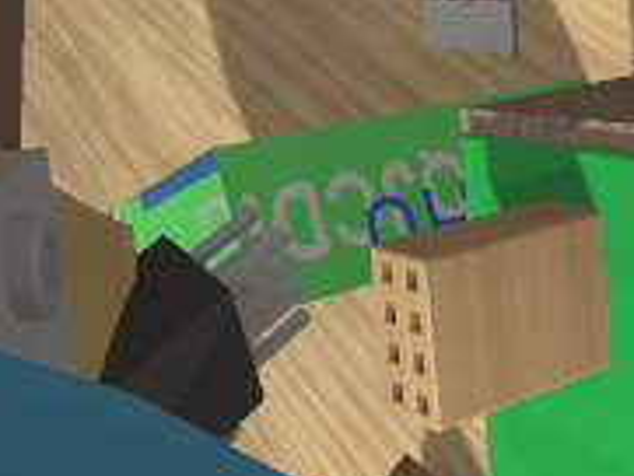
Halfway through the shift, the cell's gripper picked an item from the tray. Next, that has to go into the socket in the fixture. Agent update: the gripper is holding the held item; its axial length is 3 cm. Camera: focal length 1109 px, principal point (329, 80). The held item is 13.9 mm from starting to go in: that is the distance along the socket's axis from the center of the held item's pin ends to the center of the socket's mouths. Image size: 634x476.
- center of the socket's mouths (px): (402, 337)
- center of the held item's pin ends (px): (281, 263)
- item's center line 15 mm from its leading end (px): (180, 349)
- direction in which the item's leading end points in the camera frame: [0.71, -0.55, 0.44]
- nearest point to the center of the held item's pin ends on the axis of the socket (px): (304, 369)
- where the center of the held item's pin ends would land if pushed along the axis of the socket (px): (380, 238)
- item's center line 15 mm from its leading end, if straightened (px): (161, 295)
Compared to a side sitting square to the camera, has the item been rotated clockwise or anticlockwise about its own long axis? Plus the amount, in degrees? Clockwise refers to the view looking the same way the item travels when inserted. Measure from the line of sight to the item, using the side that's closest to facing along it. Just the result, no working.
34.1 deg anticlockwise
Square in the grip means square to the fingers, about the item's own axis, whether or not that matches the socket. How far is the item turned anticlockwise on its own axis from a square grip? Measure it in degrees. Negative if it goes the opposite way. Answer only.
-28.3
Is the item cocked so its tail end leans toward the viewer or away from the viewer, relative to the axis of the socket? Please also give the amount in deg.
8.7 deg away
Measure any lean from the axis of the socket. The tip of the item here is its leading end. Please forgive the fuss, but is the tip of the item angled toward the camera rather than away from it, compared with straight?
Yes
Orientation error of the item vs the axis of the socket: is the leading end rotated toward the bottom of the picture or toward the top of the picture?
up
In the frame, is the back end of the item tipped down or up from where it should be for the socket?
down
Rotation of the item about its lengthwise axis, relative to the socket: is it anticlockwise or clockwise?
clockwise
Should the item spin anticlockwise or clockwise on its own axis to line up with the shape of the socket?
anticlockwise
